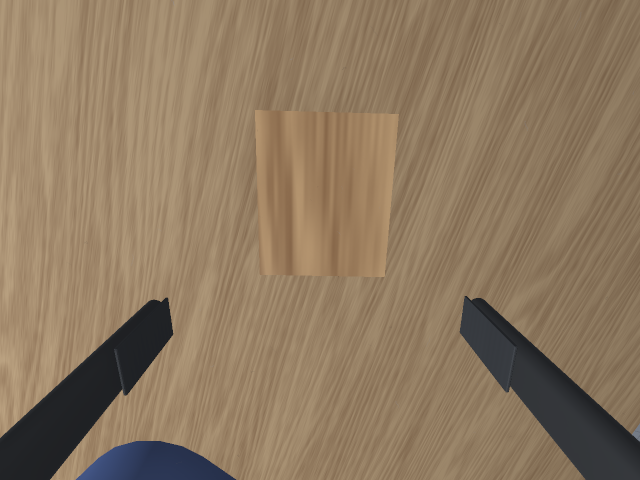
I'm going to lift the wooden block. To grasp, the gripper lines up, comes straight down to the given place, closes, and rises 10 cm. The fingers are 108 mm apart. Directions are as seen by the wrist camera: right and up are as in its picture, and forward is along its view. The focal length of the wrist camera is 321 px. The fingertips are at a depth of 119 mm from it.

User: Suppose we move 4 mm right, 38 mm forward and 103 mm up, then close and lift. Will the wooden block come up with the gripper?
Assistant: No.

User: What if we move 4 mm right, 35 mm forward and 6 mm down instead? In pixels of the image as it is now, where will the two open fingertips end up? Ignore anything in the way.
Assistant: (214, 310) and (438, 309)
